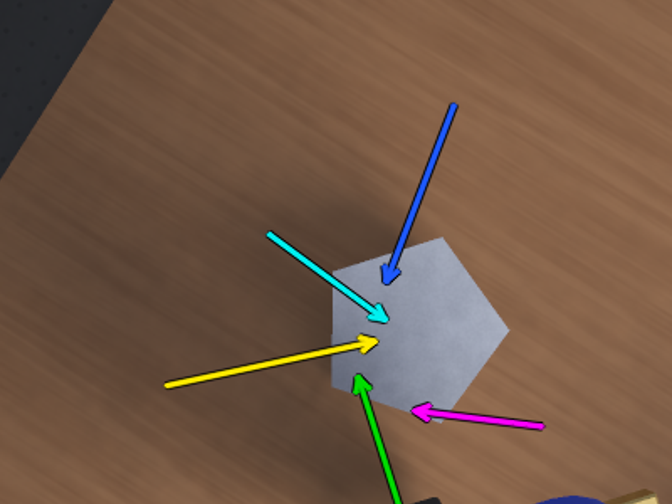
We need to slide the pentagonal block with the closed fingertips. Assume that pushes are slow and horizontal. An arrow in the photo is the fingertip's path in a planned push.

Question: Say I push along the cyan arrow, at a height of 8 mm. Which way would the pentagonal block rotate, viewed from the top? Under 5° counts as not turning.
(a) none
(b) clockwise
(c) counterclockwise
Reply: a
